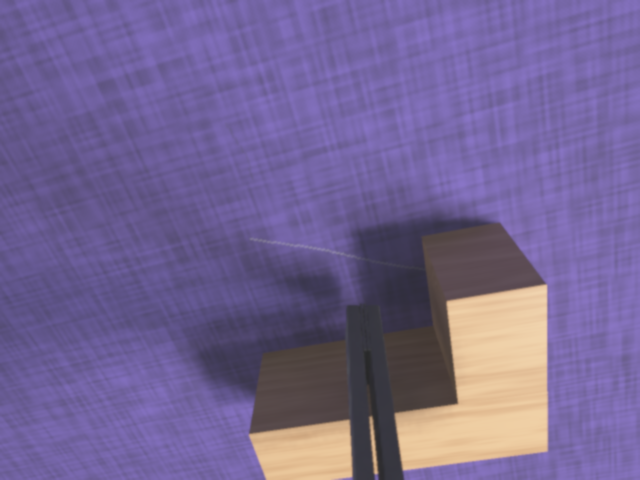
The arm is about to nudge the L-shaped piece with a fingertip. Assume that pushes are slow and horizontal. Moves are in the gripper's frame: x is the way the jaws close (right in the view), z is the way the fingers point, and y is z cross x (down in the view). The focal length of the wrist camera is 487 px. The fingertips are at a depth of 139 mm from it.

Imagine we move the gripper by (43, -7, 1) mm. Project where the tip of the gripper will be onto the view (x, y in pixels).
(517, 300)

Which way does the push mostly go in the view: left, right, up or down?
right

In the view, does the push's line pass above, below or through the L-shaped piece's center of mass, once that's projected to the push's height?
Above it

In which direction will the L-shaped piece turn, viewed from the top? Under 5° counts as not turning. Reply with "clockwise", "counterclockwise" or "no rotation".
clockwise
